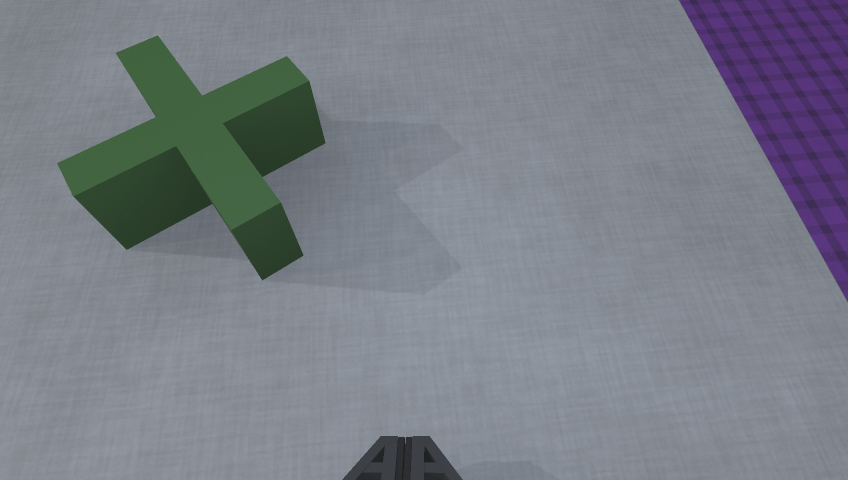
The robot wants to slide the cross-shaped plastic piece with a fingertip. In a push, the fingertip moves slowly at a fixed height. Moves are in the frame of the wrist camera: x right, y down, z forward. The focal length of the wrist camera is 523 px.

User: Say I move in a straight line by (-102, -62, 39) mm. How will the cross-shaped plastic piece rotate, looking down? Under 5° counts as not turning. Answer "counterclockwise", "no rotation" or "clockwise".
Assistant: clockwise

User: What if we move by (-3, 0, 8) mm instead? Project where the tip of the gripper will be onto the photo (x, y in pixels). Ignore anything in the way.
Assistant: (395, 432)
